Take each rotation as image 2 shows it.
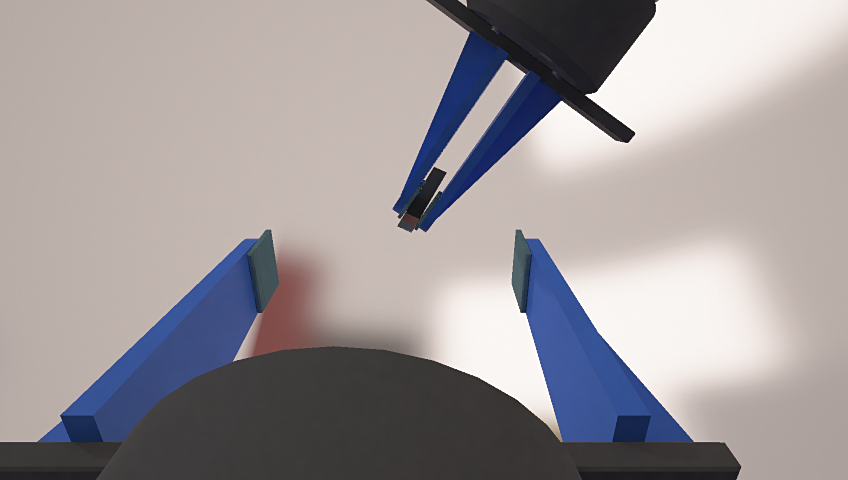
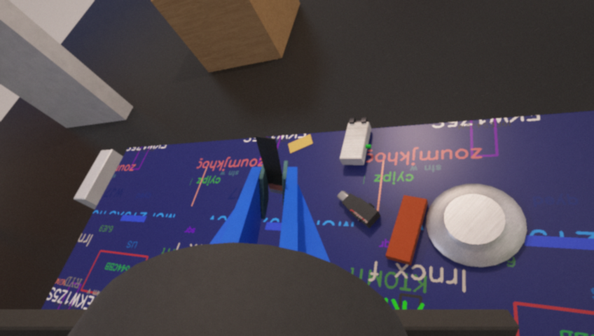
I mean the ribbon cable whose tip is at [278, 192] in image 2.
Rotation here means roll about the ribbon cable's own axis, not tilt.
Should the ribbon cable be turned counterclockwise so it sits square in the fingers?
yes
